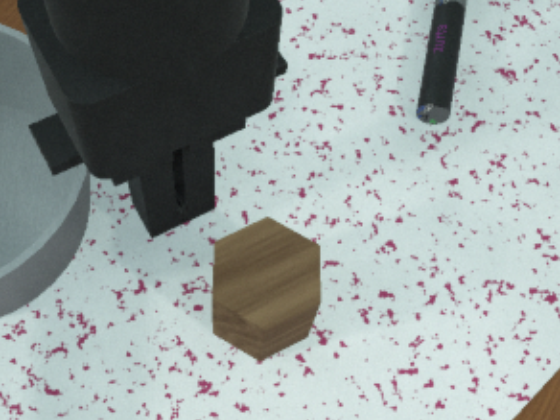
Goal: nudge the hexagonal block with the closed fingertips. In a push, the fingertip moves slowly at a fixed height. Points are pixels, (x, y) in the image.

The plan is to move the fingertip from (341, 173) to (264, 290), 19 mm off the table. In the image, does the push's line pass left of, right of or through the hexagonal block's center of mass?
Through it

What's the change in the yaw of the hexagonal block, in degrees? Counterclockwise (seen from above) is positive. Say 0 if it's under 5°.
0
